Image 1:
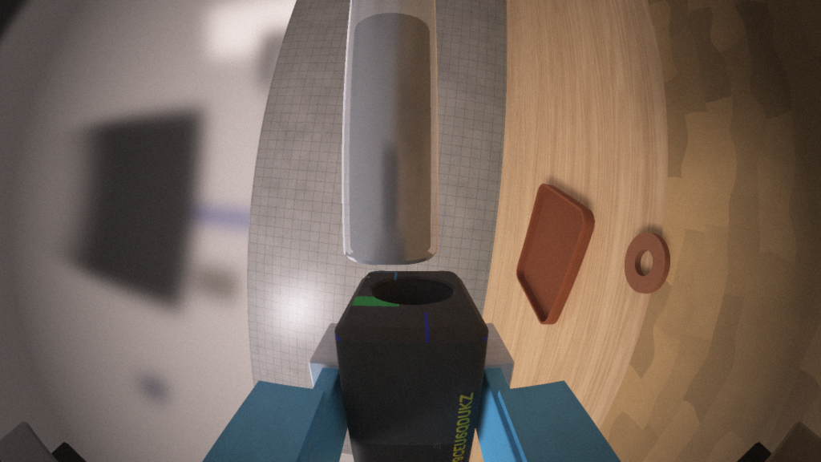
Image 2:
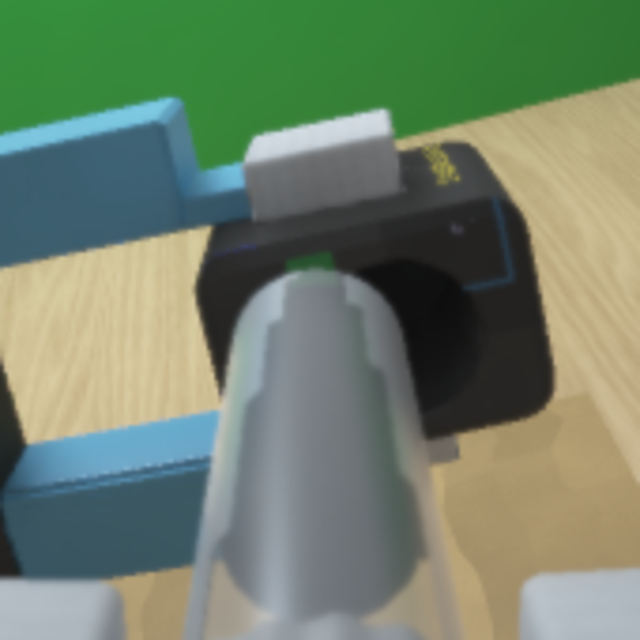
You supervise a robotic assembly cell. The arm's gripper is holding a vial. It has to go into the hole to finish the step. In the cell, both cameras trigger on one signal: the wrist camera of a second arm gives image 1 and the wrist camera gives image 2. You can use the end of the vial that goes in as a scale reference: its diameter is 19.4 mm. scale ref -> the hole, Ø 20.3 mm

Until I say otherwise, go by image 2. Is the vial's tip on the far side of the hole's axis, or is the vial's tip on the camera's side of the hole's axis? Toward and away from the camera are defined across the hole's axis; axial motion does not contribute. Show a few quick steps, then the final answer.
Image 2: tip at (318, 349), hole at (400, 341)
Image 1: tip at (390, 255), hole at (412, 288)
Let g be the gap along the axis, d the offset away from image 2's camera, and s the offset to the right in image 2
s ≈ -9.8 mm
In image 2 it looks -1.0 mm out along the axis: 0.31 g + 0.95 d + 0.09 s = -1.0
In image 1 it looks 6.9 mm out along the axis: 0.94 g - 0.03 d + 0.33 s = 6.9
Solving: g = 10.7 mm, d = -3.6 mm
So: Camera's side
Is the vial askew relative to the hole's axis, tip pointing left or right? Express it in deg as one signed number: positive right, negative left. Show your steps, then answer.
Tip at (318, 349)
50 mm back along its center line: (321, 545)
If it were straight, that would be at (321, 544)
The difference has a component of 0.4 px left
At about 12.54 px/mm, that's 0.4 / 12.54 = 0.0 mm
Its tail end leans asin(0.0 / 50) = 0° that way
So: 0
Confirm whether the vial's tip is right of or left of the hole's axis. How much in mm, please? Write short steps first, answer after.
Tip at (318, 349), hole at (400, 341)
Gap along the axis ≈ 10.6 mm
Pushed straight in, it lands at (317, 322)
Its miss has a component of 80.6 px left
Scale that way ≈ 8.22 px/mm
Offset = 80.6 / 8.22 = 9.8 mm
So: 9.8 mm left
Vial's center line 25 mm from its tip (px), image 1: (390, 133)
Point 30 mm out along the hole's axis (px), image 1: (412, 164)
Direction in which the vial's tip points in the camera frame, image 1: [0.00, 0.99, 0.13]
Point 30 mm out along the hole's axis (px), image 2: (419, 431)
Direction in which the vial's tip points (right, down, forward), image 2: [-0.03, -0.17, 0.99]
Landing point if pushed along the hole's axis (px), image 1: (391, 302)
